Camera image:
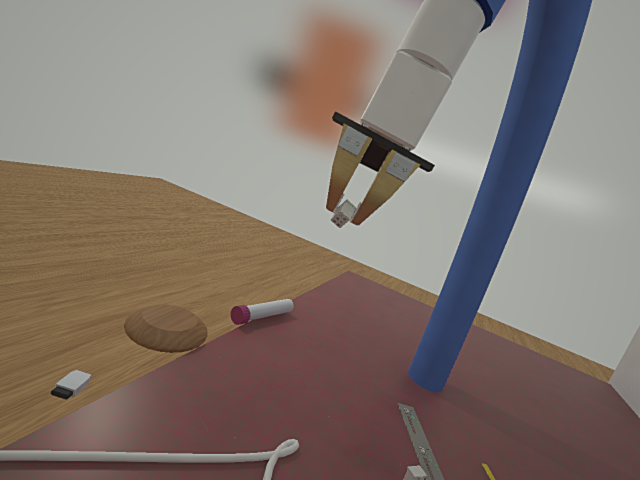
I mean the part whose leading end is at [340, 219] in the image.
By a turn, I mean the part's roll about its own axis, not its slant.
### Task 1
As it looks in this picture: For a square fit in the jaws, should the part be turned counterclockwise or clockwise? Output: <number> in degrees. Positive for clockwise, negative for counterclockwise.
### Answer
-16
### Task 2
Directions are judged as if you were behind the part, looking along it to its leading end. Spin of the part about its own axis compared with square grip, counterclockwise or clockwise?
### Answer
Counterclockwise
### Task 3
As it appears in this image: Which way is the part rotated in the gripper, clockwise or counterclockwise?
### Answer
Clockwise
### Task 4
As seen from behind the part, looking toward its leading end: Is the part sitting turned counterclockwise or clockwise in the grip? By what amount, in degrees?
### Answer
16 degrees counterclockwise
